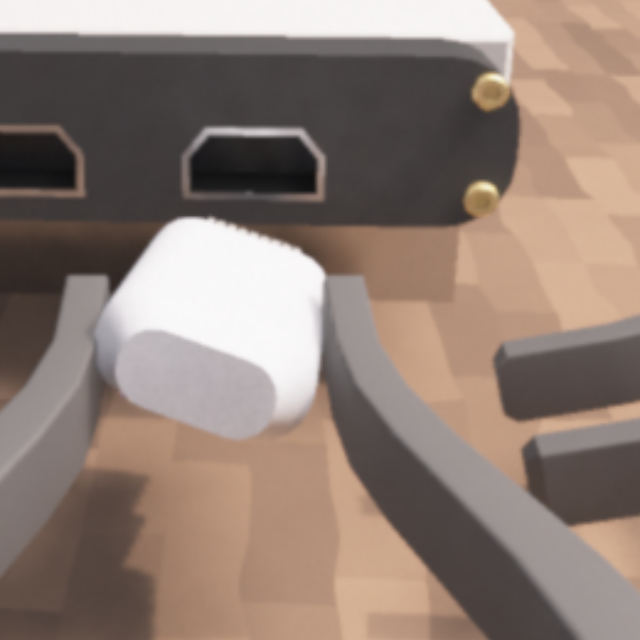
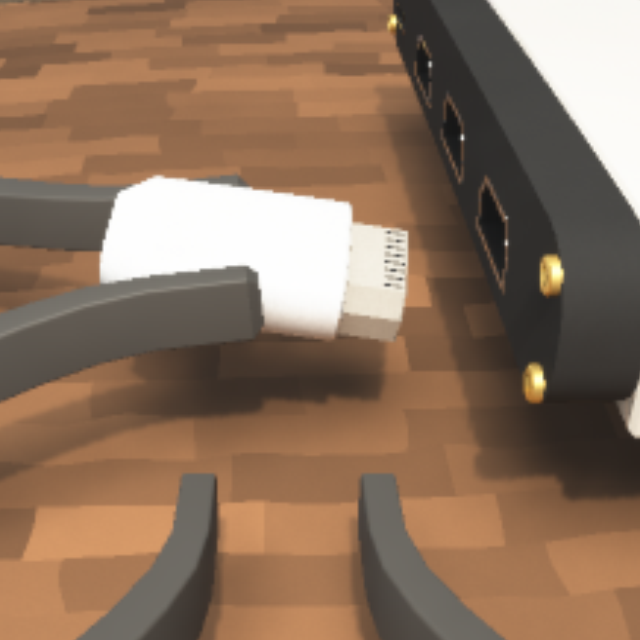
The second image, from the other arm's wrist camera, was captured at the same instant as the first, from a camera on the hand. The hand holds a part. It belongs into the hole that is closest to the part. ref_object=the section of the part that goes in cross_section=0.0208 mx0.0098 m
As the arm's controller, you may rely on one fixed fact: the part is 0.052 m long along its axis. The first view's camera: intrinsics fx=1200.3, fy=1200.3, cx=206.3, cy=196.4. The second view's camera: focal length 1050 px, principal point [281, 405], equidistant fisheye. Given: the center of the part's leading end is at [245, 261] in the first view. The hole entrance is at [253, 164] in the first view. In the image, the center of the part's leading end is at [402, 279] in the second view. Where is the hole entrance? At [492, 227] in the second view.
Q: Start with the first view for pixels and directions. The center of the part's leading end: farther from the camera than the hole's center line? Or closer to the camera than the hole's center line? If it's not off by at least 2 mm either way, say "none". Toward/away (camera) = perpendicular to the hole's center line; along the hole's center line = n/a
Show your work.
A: The first view: tip at [245, 261], hole at [253, 164]
The second view: tip at [402, 279], hole at [492, 227]
Let g be the gap along the axis, d the offset away from the first view's camera, and s the offset to the right in the first view
s ≈ -0.8 mm
In the first view it looks 15.2 mm out along the axis: 0.33 g + 0.94 d + 0.01 s = 15.2
In the second view it looks 16.0 mm out along the axis: 0.98 g + 0.11 d - 0.19 s = 16.0
Solving: g = 14.9 mm, d = 10.9 mm
Final answer: Farther
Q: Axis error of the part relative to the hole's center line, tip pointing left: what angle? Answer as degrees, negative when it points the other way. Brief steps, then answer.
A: Tip at [245, 261]
50 mm back along its center line: [198, 378]
If it were straight, that would be at [238, 435]
The difference has a component of 42.2 px left
At about 8.56 px/mm, that's 42.2 / 8.56 = 4.9 mm
Its back end leans asin(4.9 / 50) = 6° that way, so its tip points right
Final answer: -6
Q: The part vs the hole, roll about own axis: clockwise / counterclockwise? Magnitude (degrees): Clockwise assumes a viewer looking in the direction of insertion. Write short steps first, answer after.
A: Across its tip, its midline runs from [182, 239] to [308, 284]
Matched to the hole, that would run from [179, 258] to [311, 265]
So it's rolled about 17° clockwise
Final answer: Clockwise, 17°
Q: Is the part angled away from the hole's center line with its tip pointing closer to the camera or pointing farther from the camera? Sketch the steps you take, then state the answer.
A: Tip at [245, 261]
50 mm back along its center line: [198, 378]
If it were straight, that would be at [238, 435]
The difference has a component of 51.8 px closer to the camera
At about 7.46 px/mm, that's 51.8 / 7.46 = 6.9 mm
Its back end leans asin(6.9 / 50) = 8° that way, so its tip points farther from the camera
Final answer: Farther
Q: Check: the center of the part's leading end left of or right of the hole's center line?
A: Left
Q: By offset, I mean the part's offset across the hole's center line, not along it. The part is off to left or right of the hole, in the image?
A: Left
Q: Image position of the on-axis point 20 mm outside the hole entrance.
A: [252, 209]
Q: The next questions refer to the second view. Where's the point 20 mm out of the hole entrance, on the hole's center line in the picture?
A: [377, 229]
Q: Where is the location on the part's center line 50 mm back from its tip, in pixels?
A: [120, 240]
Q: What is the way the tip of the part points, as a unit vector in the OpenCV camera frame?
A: [0.99, 0.14, 0.03]
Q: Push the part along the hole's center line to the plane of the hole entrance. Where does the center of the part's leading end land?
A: [486, 278]
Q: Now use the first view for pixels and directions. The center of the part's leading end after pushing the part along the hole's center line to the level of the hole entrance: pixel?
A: [246, 225]
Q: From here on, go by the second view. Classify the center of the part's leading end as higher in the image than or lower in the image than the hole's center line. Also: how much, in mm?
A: Lower, 8.8 mm
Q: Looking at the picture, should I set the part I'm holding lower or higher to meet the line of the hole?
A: higher
